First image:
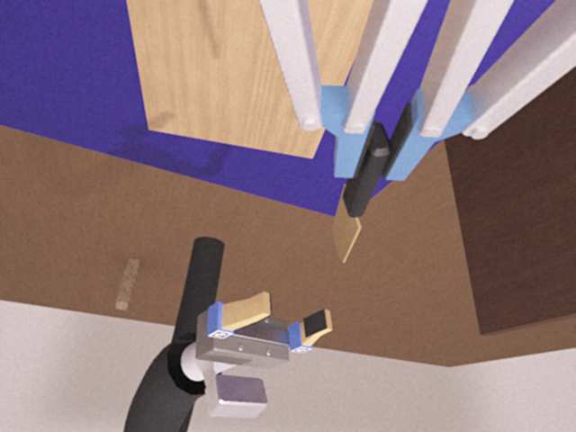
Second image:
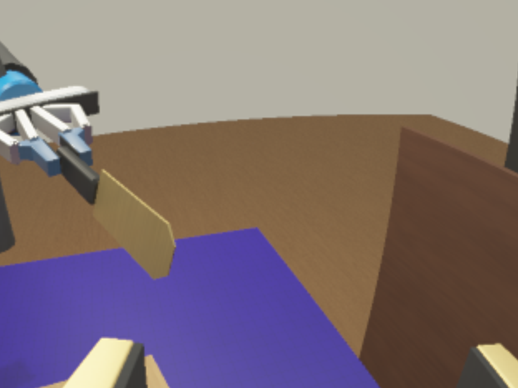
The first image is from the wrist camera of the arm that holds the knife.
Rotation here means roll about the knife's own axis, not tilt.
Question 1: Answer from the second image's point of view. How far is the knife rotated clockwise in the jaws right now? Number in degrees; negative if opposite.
17

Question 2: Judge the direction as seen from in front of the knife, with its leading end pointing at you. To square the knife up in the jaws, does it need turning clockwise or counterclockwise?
Counterclockwise

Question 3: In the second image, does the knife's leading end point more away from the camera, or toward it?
Toward
